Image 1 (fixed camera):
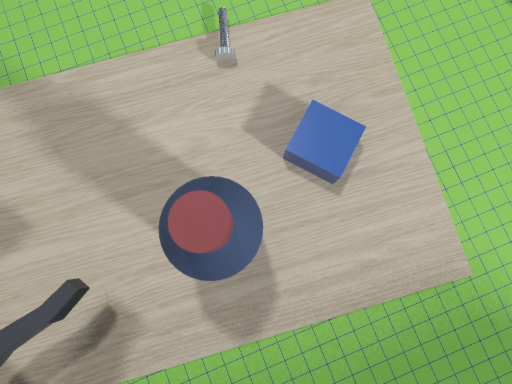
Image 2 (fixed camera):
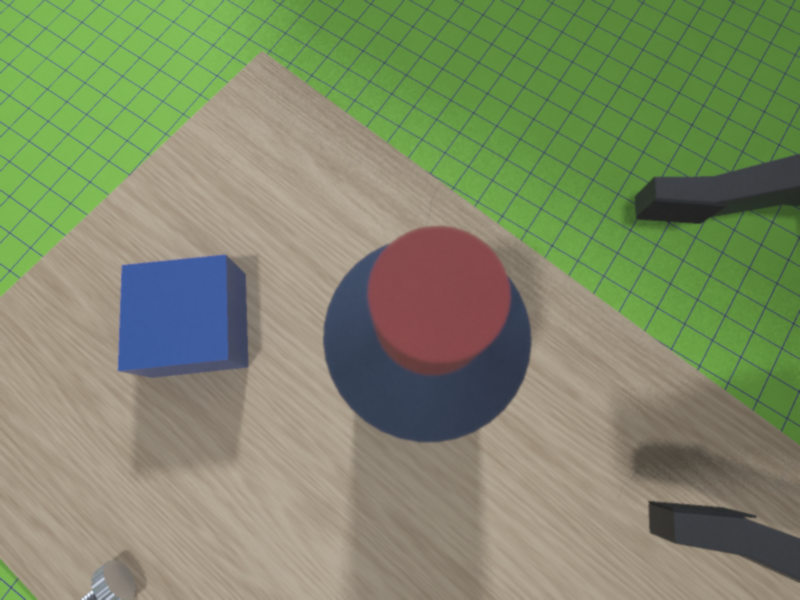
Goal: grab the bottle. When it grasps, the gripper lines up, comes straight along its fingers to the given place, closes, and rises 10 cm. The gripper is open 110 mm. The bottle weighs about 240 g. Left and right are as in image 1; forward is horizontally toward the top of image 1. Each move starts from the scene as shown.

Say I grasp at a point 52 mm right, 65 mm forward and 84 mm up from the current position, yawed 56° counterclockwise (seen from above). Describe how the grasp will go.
It slips out as the fingers close.

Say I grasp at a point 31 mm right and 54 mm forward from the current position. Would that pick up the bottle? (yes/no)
no

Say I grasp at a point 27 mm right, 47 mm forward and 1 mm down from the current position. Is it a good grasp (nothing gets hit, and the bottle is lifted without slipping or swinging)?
No.

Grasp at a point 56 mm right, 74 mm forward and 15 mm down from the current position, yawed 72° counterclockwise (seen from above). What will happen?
It's held firmly, and lifts cleanly.

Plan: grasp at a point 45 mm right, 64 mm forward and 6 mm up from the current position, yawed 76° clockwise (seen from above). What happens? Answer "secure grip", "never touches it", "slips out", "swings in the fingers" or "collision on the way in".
secure grip

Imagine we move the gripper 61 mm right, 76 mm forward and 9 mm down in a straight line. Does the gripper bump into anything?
No
